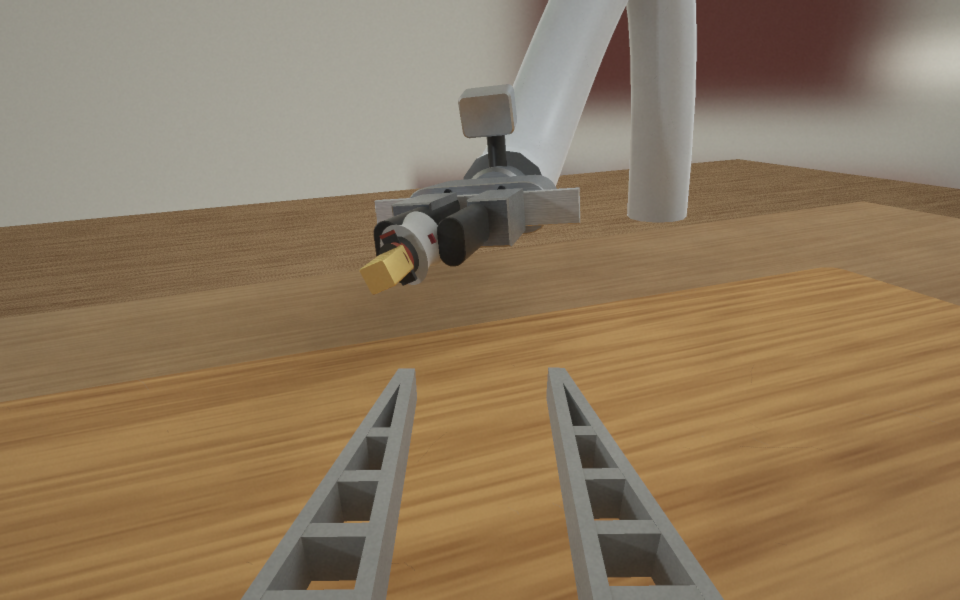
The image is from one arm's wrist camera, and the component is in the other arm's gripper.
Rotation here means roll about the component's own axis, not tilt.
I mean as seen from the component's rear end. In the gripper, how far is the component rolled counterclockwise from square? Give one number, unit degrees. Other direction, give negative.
-20
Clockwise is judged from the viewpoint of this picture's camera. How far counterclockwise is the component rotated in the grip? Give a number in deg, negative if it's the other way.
+20
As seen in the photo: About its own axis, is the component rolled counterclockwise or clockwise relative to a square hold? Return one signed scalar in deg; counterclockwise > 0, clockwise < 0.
+20
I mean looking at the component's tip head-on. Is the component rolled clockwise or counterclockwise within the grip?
Counterclockwise
